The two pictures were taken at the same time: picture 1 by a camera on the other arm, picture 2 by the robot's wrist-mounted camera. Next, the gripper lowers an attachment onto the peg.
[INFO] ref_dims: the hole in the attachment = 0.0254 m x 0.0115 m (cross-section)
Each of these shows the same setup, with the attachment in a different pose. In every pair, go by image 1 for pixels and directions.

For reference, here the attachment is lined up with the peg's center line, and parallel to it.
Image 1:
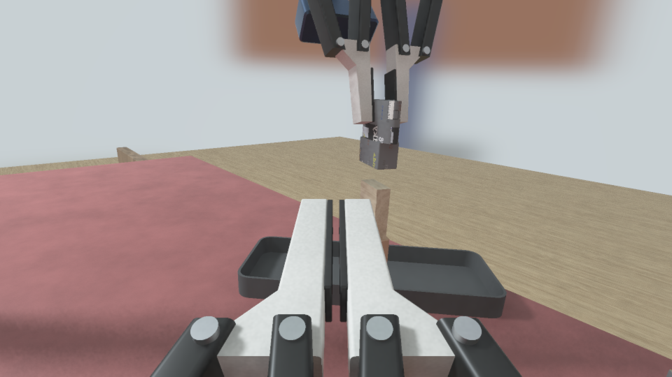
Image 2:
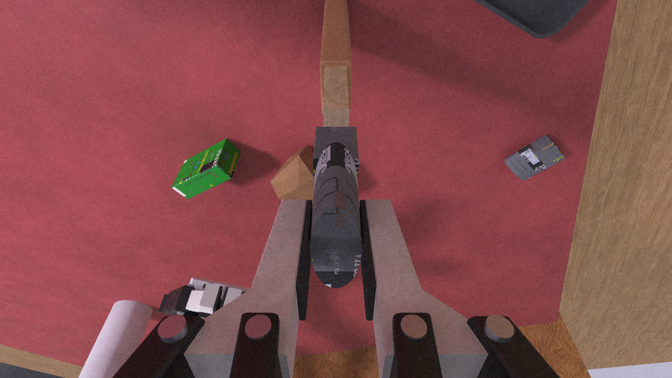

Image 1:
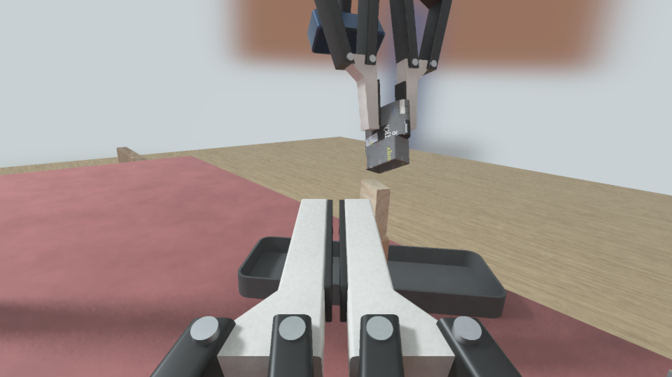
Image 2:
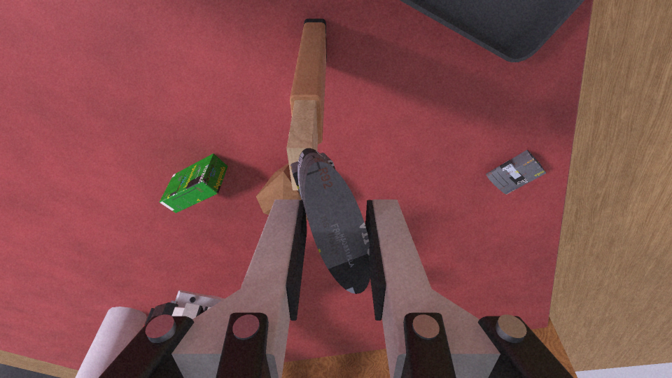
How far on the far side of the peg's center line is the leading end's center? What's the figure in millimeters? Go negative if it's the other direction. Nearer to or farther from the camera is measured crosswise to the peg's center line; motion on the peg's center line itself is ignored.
+3.4
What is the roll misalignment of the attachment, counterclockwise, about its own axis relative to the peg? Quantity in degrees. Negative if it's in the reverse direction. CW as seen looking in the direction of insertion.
+14.5
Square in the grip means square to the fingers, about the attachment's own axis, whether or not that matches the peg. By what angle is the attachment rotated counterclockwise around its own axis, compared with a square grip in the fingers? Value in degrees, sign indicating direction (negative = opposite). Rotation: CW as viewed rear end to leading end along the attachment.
+17.5
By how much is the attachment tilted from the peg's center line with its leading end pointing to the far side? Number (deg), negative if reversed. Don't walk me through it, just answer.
-32.5
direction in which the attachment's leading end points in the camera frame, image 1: [-0.03, 0.96, -0.27]
